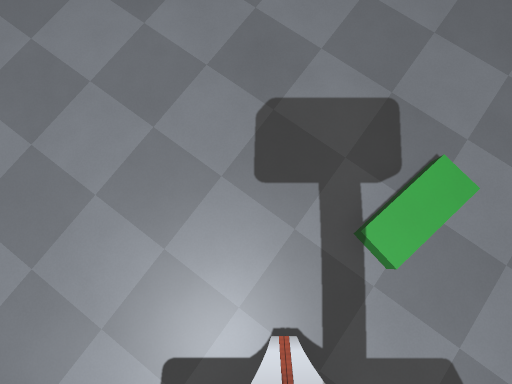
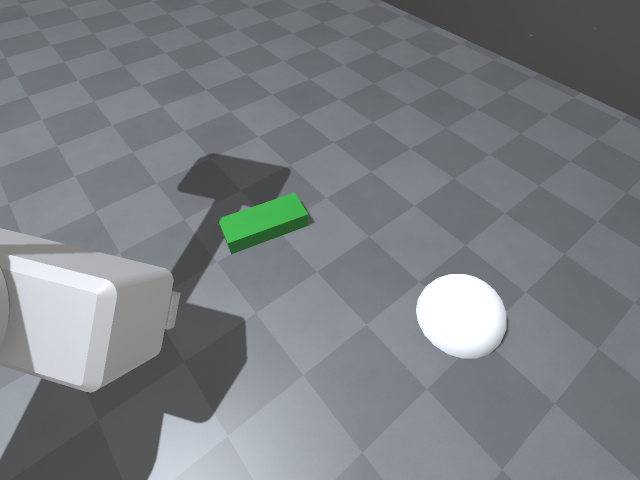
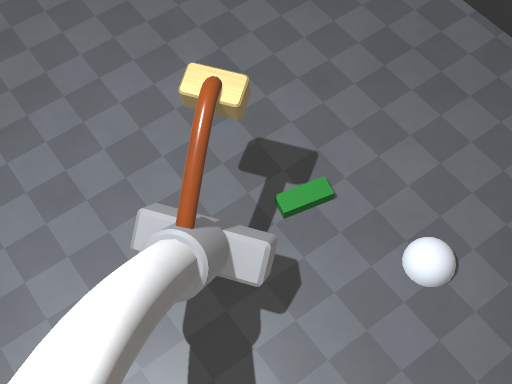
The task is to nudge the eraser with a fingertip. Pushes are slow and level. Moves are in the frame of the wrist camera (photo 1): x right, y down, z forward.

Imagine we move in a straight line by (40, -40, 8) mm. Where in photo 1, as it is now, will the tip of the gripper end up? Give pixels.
(372, 239)

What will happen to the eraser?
It slides along with almost no turn.
